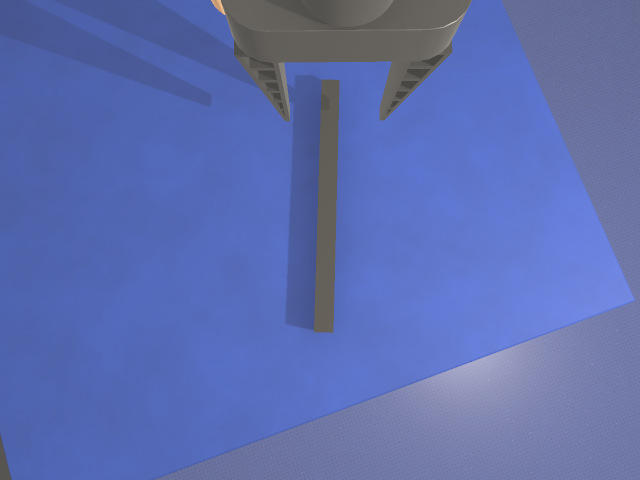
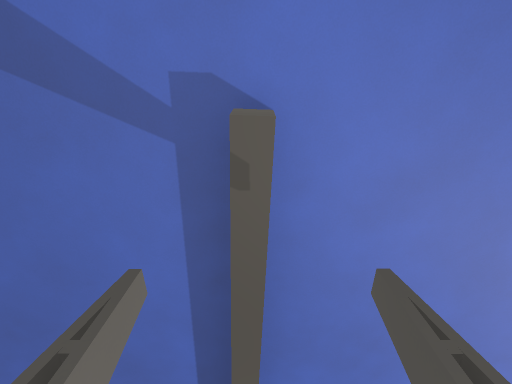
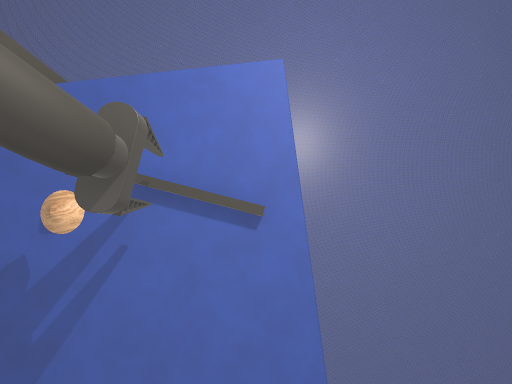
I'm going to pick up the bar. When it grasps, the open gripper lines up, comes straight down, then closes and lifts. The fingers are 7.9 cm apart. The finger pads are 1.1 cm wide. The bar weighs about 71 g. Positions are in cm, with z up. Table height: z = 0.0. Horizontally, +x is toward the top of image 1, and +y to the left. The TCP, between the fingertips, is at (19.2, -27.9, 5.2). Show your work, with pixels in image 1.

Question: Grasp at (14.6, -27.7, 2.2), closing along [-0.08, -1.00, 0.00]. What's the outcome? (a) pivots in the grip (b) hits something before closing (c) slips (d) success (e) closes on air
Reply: Open fingertips: (289, 171) and (373, 178)
Their height above the table: 2.2 cm
Way in: clear.
Between the pads: nothing. They close 0.4 cm short of it.
Answer: e
